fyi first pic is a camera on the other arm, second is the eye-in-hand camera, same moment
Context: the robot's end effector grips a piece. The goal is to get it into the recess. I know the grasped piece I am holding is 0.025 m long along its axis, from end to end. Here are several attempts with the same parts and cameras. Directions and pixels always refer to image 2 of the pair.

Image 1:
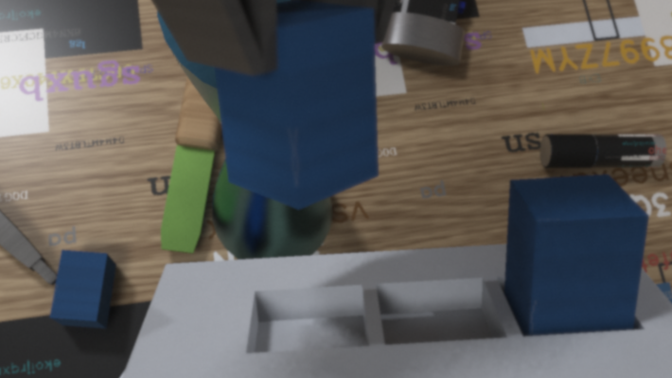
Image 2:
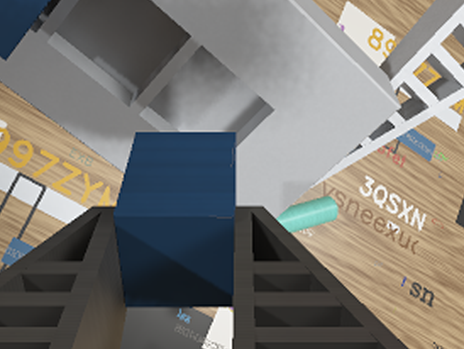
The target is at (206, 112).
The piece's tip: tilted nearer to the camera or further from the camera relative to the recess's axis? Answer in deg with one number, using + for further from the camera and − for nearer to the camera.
0

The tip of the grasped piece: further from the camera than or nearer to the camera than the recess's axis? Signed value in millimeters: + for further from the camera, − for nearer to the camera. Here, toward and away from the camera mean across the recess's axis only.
1.5

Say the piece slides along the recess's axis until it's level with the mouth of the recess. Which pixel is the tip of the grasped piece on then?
(195, 118)

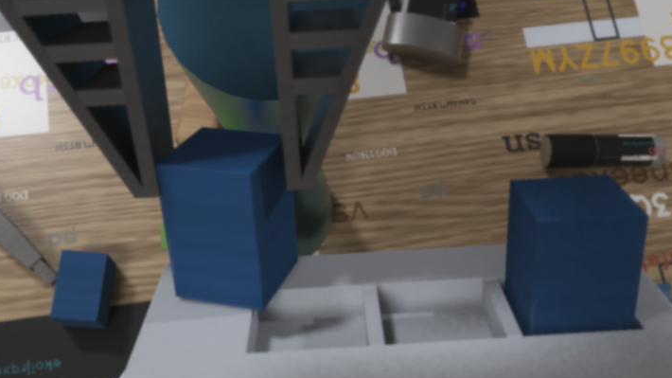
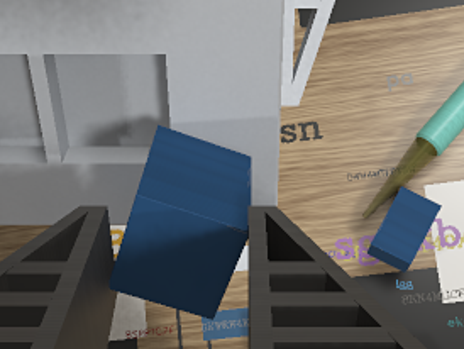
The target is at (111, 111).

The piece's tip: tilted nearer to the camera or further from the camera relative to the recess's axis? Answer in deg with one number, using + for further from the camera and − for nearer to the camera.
3

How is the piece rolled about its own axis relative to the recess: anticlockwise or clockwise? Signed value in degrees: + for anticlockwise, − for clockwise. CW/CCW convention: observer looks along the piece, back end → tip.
-20

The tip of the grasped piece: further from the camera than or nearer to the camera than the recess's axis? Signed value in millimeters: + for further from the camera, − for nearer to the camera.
8.9

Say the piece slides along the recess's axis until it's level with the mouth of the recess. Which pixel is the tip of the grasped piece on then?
(190, 180)

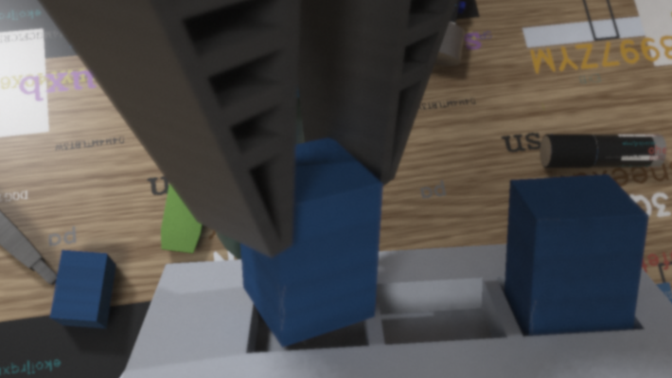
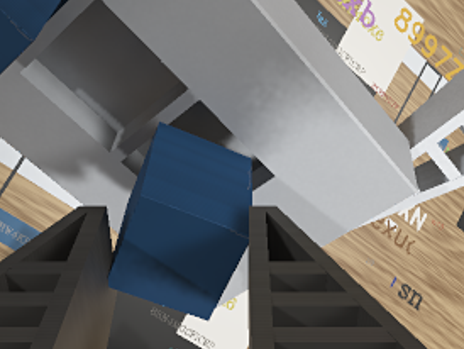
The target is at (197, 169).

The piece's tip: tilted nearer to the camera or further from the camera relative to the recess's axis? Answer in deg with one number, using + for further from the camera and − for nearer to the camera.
9

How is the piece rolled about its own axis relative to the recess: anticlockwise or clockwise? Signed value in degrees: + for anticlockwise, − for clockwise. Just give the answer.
25

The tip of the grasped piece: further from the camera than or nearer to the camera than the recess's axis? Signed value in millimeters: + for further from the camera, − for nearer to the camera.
1.7

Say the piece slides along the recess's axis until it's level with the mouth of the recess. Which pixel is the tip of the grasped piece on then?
(189, 175)

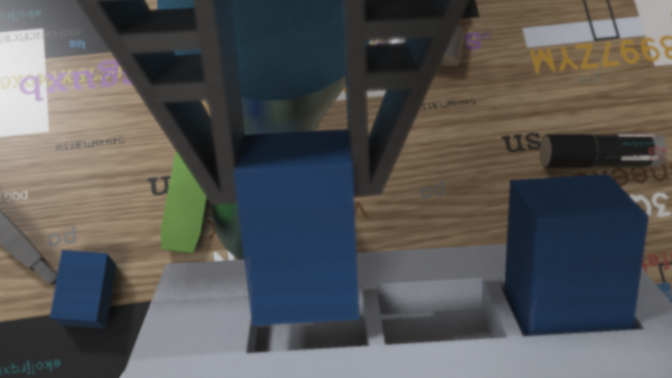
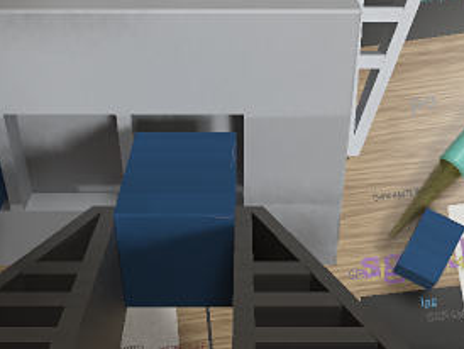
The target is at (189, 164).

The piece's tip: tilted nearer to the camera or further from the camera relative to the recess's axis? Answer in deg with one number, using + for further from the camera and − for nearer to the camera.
0

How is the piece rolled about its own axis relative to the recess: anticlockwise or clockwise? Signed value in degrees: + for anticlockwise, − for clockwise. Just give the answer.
0

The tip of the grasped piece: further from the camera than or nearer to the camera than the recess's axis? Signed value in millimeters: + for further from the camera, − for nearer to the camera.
0.0

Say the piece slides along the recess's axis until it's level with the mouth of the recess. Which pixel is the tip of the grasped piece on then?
(189, 164)

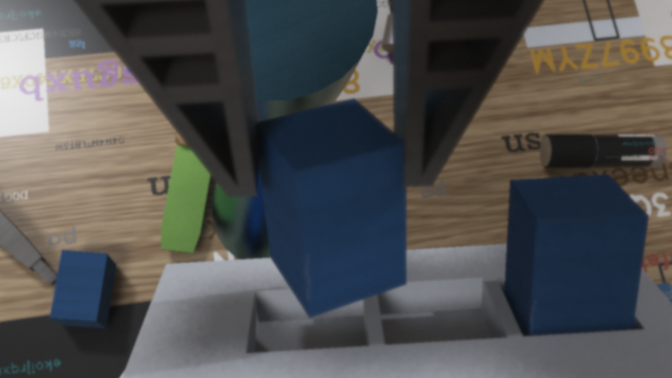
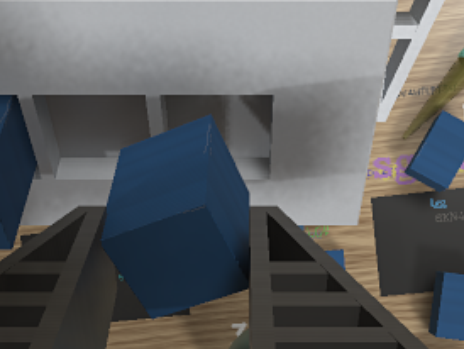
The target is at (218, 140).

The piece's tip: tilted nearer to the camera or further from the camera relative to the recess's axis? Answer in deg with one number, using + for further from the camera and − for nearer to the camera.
10

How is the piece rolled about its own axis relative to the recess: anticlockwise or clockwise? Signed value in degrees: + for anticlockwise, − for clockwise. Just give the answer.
23

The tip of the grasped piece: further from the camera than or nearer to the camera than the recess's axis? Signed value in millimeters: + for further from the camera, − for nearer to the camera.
0.8

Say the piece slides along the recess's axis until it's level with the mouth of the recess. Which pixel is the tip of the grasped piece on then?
(189, 141)

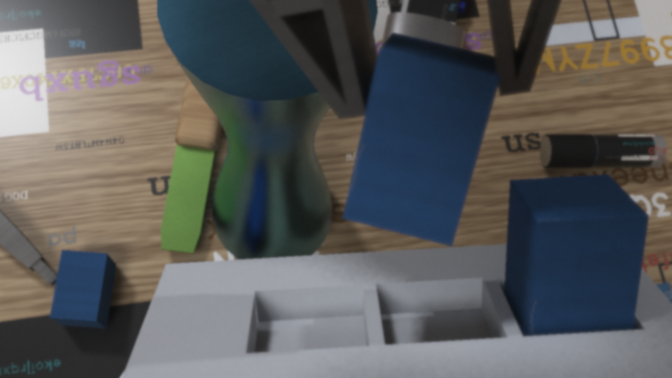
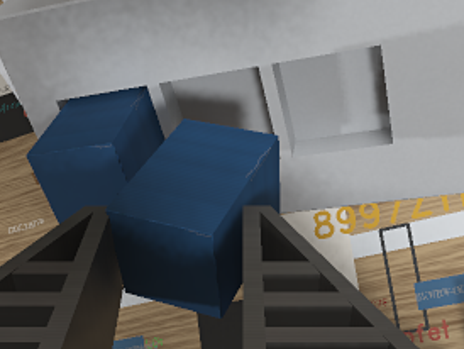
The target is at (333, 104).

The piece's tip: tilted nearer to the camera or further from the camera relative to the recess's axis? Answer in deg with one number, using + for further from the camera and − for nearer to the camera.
-6

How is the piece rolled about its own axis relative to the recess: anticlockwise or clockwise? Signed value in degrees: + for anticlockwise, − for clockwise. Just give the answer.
-12

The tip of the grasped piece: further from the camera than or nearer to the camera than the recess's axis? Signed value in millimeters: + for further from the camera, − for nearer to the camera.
6.6

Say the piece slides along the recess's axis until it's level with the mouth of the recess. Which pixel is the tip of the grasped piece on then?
(249, 119)
